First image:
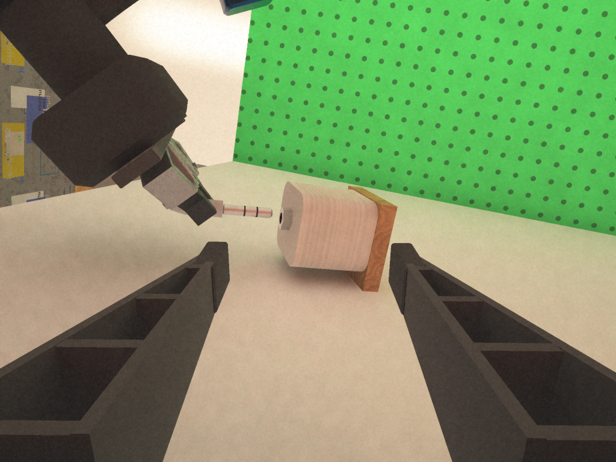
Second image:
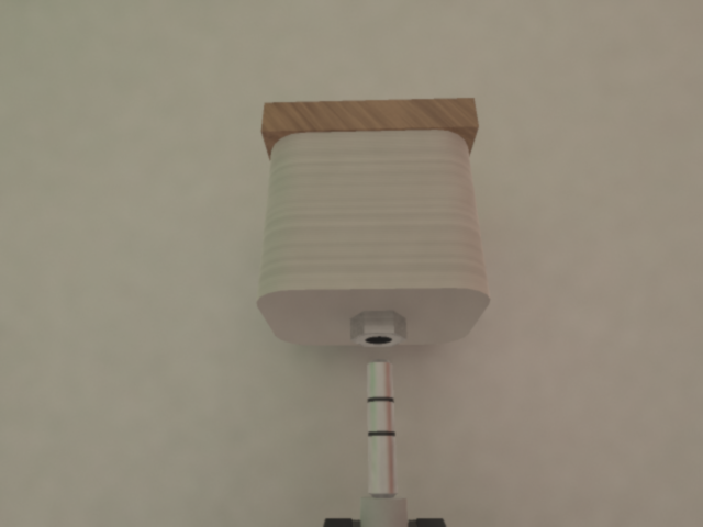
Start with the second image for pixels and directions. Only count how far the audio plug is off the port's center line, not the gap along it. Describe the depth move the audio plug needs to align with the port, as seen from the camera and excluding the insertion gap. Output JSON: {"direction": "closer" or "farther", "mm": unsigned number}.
{"direction": "farther", "mm": 2.4}

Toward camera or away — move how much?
2.4 mm away from the camera.

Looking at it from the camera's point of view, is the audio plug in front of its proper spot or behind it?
front
